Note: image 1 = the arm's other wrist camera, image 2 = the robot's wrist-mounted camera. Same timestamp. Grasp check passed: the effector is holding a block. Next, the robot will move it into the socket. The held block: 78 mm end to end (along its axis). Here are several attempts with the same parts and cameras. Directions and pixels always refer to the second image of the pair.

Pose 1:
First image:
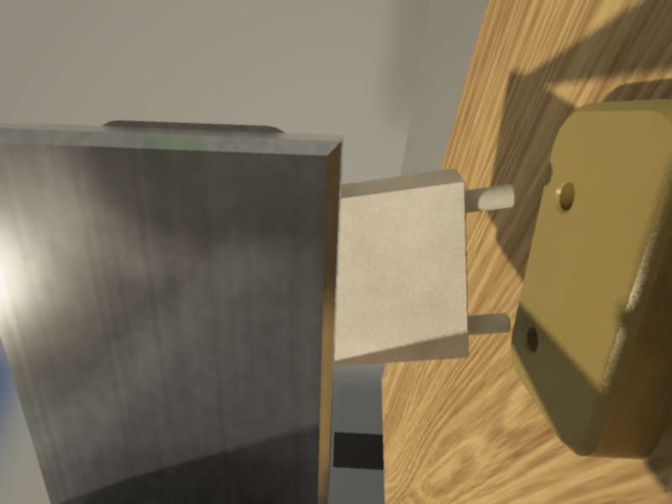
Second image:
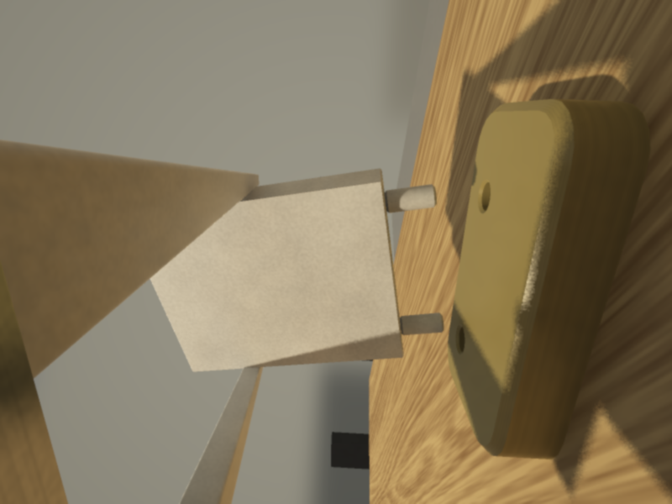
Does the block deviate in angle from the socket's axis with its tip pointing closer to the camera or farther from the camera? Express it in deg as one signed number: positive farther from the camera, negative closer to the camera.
-8

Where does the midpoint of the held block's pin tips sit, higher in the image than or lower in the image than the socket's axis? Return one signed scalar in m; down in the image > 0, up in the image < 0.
-0.0018

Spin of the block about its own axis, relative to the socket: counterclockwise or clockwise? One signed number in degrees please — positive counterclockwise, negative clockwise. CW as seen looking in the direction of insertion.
-8

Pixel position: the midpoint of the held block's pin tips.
(439, 264)

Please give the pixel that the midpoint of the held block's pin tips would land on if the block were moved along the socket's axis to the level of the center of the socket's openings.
(464, 265)

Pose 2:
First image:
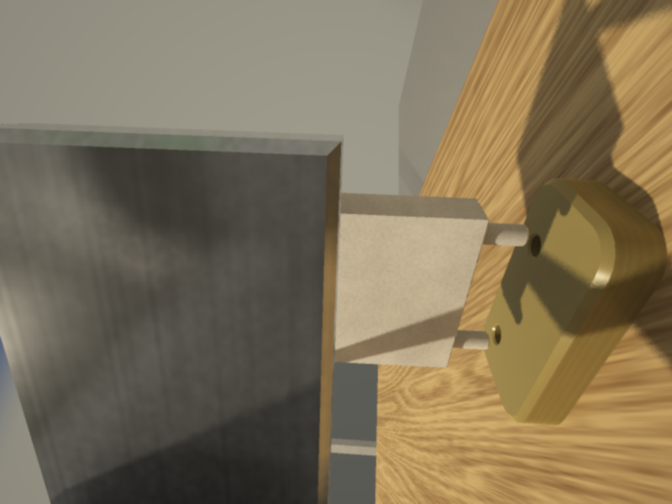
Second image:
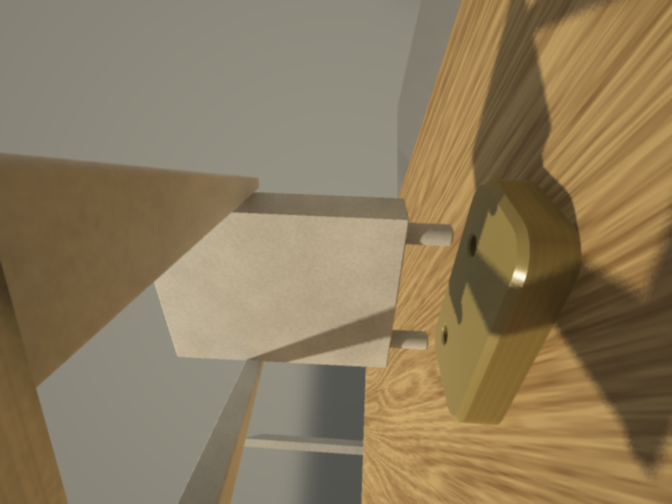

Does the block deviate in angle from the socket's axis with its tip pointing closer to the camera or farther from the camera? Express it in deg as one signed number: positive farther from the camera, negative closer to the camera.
-1

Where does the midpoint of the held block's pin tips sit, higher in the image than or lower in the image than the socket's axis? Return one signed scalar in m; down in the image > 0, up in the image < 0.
0.0002

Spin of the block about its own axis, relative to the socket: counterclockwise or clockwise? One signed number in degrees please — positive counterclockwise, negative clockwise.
1

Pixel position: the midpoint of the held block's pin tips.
(437, 293)

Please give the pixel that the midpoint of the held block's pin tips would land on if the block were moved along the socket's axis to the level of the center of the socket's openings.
(477, 295)
